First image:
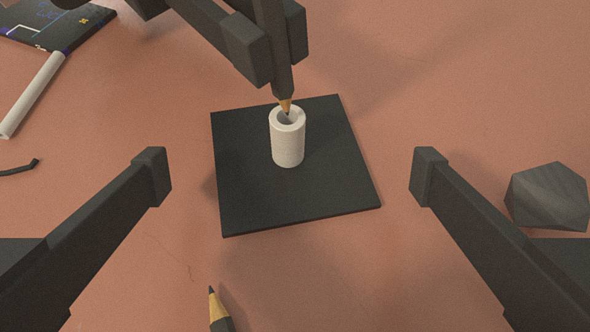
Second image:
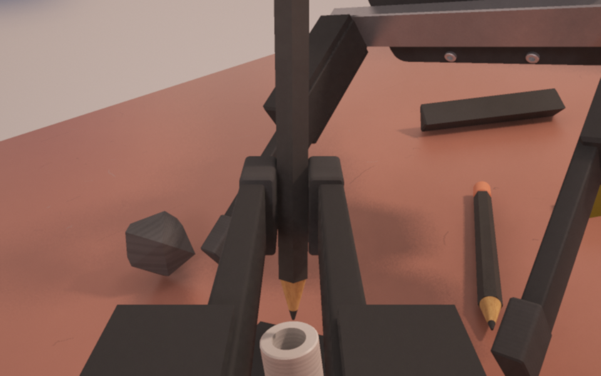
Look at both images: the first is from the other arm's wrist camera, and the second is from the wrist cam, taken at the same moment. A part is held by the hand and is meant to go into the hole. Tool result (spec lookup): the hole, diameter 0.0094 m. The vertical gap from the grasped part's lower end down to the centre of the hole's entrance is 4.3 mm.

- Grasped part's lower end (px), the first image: [287, 115]
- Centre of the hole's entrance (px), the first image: [287, 116]
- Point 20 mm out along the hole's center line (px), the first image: [286, 81]
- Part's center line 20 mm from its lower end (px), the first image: [281, 81]
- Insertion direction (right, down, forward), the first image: [0.00, 0.55, 0.83]
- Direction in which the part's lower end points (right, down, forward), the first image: [0.09, 0.49, 0.87]
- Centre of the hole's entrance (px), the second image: [288, 338]
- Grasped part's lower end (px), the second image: [293, 319]
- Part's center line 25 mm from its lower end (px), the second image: [292, 236]
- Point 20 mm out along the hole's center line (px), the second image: [278, 274]
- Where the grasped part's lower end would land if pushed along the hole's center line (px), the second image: [295, 332]
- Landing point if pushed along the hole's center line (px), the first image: [287, 121]
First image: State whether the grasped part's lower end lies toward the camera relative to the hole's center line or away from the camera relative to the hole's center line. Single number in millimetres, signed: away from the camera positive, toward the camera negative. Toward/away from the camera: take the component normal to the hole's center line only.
-3.0
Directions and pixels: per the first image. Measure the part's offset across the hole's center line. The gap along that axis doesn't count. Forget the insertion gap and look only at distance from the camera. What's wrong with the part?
Too close to the camera.
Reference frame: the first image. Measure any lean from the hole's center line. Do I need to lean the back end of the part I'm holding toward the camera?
No.
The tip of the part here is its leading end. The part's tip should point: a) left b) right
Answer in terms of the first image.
a
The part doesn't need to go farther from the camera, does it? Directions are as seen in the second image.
No, it doesn't.
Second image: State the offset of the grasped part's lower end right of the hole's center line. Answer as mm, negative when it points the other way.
2.0
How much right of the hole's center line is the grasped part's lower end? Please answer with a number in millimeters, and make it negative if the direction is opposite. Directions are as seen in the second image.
2.0
